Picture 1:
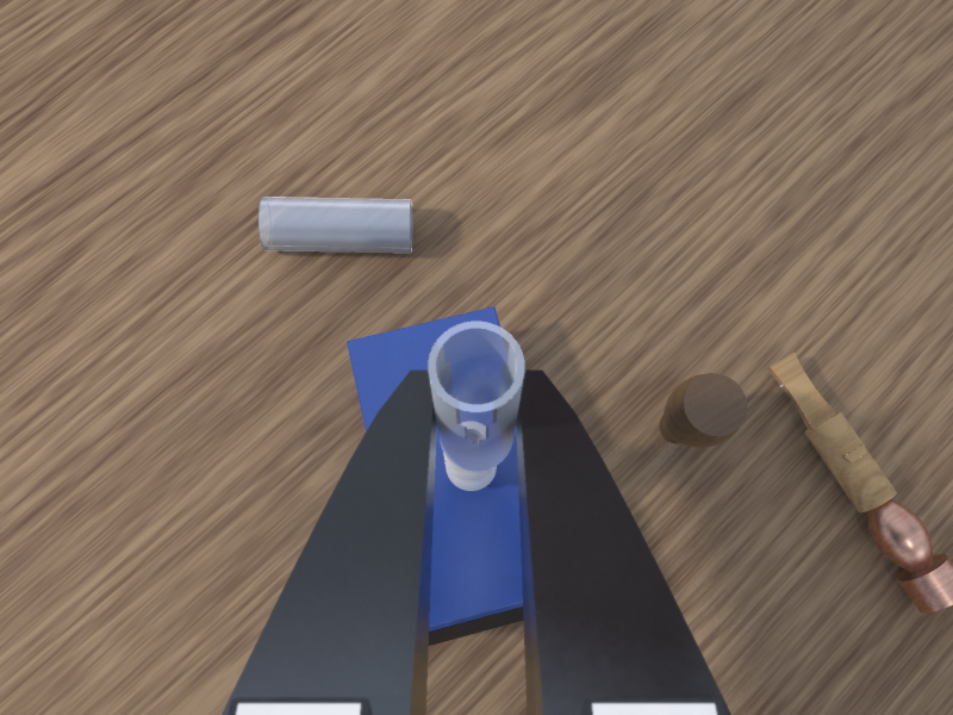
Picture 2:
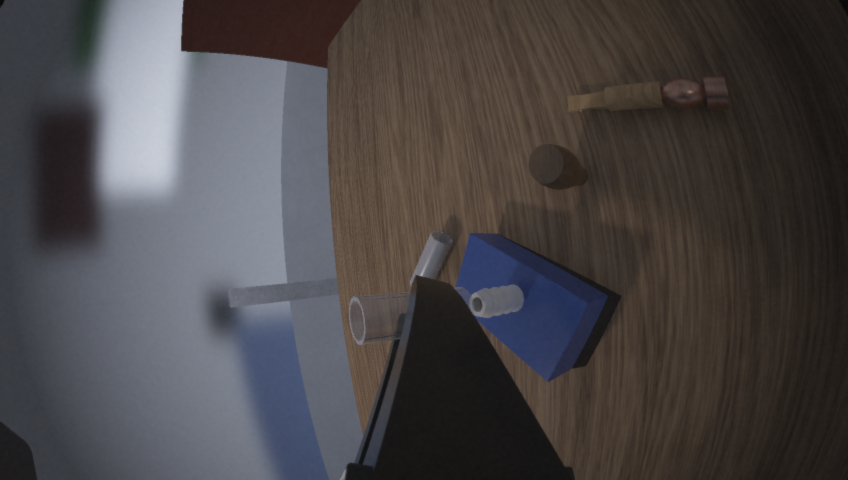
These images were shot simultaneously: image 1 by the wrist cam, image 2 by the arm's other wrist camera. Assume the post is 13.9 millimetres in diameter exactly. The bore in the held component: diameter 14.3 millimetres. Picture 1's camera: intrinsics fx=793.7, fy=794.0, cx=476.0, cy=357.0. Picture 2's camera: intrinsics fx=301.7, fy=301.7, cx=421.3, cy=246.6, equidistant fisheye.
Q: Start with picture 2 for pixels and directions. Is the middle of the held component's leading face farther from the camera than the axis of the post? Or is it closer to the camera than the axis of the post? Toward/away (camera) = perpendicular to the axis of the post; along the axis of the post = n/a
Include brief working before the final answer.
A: Picture 2: leading end at x=461, y=306, post at x=477, y=304
Picture 1: leading end at x=476, y=435, post at x=470, y=442
Let g be the gap along the axis, d the offset away from picture 2's camera, and s the offset downward in picture 2
s ≈ -0.1 mm
In picture 2 it looks 6.6 mm out along the axis: 0.75 g + 0.66 d = 6.6
In picture 1 it looks 1.4 mm across the axis (right is positive): -0.77 d - 0.64 s = 1.4
Solving: g = 10.3 mm, d = -1.7 mm
So: Closer
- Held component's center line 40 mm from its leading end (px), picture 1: x=476, y=377
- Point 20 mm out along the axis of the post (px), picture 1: x=470, y=419
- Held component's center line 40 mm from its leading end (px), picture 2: x=373, y=318
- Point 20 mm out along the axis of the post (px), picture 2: x=440, y=310
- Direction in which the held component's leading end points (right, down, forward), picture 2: [0.85, -0.01, 0.53]
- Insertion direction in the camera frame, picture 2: [0.85, -0.01, 0.53]
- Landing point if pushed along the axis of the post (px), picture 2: x=479, y=303
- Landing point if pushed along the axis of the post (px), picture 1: x=476, y=446
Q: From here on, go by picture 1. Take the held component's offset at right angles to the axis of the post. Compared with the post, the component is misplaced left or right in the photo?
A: Right
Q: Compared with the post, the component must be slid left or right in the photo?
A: Left
